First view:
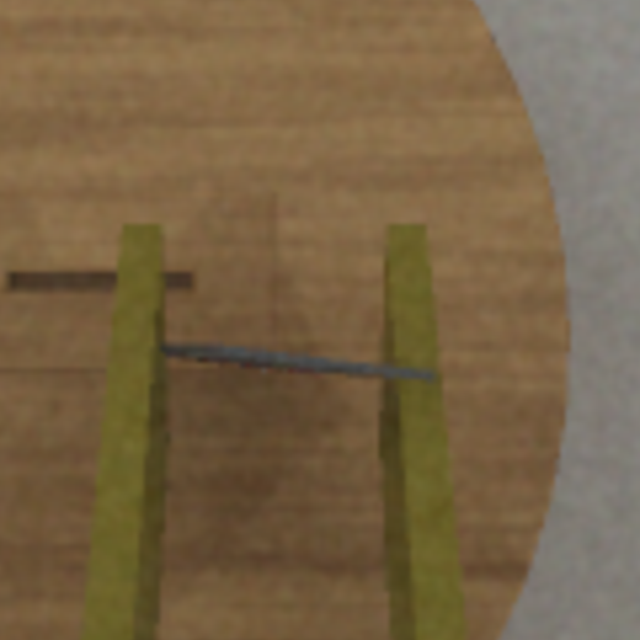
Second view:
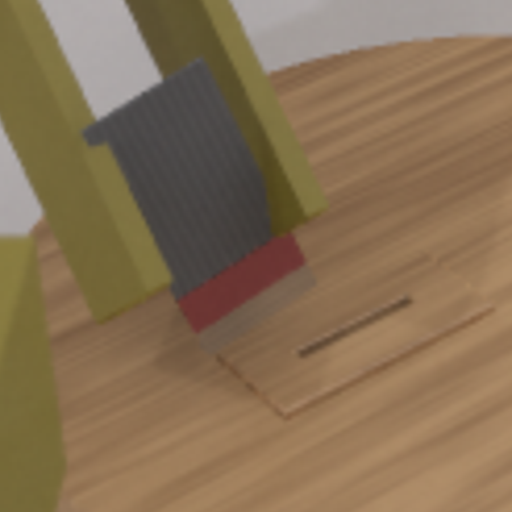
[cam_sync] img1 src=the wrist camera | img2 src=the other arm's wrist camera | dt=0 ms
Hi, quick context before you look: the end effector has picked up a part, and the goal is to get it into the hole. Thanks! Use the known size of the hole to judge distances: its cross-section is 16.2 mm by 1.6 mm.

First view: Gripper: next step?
Tilt the part's tail end 15.3° left, pivoting on its tip. Turn it 7.2° counterclockwise, as seen from its tail end. Move the part 9 mm left and 6 mm up in the image. Then guide it straight in.
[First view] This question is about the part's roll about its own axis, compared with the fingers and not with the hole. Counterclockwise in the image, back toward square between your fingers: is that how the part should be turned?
Yes
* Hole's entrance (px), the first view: [100, 280]
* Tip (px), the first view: [202, 355]
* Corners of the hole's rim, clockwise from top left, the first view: [7, 271], [192, 271], [192, 290], [7, 290]
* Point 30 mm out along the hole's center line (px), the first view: [67, 277]
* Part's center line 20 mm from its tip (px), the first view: [263, 359]
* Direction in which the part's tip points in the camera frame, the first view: [-0.26, 0.13, 0.96]
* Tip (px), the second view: [261, 318]
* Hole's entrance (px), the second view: [355, 325]
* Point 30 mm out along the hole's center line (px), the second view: [325, 115]
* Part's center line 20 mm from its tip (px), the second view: [200, 204]
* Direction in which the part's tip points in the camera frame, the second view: [0.28, 0.73, 0.62]
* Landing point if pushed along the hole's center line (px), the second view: [264, 332]
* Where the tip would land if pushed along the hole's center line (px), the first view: [203, 355]
